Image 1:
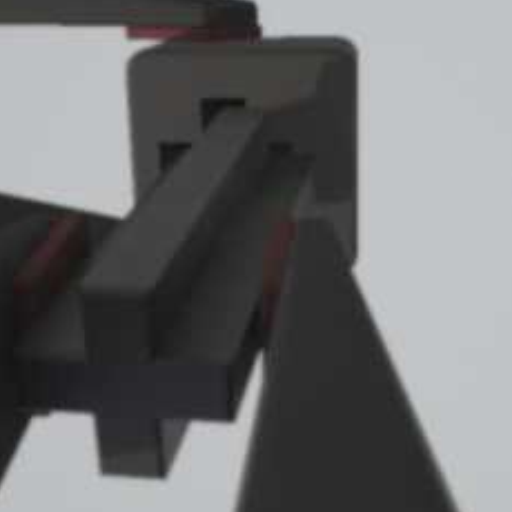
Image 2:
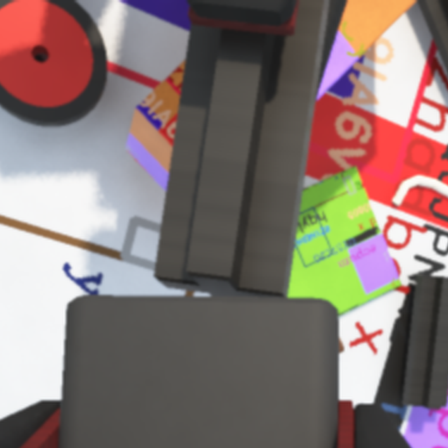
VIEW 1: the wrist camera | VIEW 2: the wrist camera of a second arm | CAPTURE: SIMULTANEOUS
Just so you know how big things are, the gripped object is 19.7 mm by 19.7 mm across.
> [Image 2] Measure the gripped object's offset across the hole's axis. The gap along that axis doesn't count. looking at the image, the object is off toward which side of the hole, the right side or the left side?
the right side
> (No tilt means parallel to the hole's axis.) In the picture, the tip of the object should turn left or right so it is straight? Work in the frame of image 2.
right
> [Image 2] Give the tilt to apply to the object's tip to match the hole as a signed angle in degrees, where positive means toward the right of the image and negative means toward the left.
+6.2°
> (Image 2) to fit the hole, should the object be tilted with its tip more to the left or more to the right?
right
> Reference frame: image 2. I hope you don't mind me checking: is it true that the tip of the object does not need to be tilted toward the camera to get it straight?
No
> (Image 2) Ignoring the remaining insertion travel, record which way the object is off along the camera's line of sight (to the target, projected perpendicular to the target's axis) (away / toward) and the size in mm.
Away, 4.2 mm
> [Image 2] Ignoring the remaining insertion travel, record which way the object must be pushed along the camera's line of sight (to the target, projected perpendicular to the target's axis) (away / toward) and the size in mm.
Toward, 4.2 mm
